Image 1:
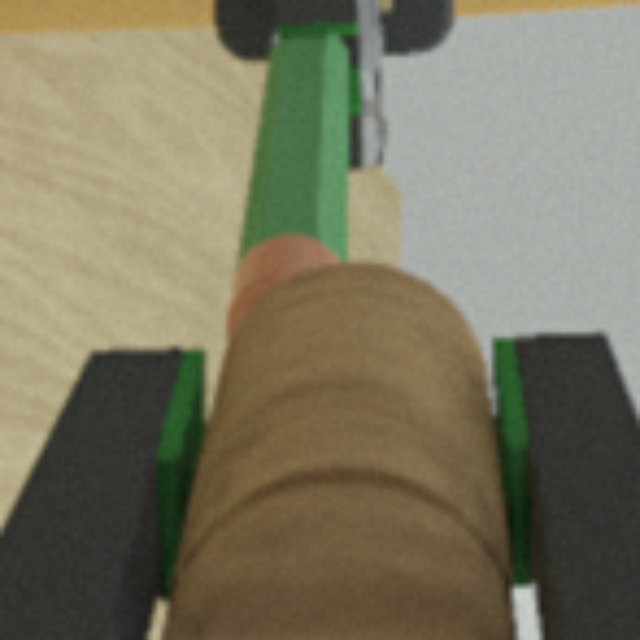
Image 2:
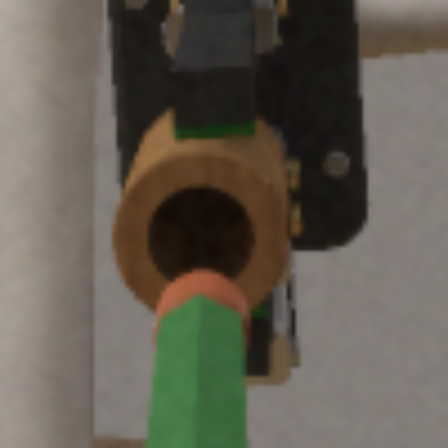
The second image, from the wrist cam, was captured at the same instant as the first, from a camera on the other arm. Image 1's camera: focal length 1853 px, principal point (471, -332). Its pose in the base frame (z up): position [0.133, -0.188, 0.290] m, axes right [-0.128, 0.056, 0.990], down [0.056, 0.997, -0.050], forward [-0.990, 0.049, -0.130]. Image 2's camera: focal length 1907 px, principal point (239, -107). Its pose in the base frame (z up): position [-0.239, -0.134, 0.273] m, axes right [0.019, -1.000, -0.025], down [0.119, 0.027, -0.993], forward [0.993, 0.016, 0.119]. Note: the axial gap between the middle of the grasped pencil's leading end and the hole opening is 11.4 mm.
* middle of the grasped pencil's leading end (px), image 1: (286, 333)
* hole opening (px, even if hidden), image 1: (353, 392)
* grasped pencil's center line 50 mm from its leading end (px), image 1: (301, 142)
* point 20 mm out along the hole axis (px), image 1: (358, 294)
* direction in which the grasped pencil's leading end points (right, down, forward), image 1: [0.07, 0.07, -1.00]
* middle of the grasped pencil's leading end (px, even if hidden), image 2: (202, 313)
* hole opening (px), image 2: (200, 238)
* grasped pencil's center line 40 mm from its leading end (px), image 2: (199, 438)
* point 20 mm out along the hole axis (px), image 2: (194, 280)
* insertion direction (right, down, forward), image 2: [0.01, -0.05, 1.00]
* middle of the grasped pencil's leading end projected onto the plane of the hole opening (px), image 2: (205, 287)
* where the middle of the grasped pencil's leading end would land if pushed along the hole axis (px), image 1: (277, 392)
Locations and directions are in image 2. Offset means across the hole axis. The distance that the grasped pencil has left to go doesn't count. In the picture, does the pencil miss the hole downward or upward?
It misses downward in the picture.
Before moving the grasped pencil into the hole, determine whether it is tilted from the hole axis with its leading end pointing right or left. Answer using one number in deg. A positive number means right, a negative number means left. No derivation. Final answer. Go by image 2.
-1
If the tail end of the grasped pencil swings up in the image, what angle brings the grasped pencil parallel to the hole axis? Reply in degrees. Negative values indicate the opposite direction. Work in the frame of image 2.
1
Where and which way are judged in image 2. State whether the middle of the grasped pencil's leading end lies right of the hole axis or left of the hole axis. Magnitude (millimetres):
right, 0.6 mm
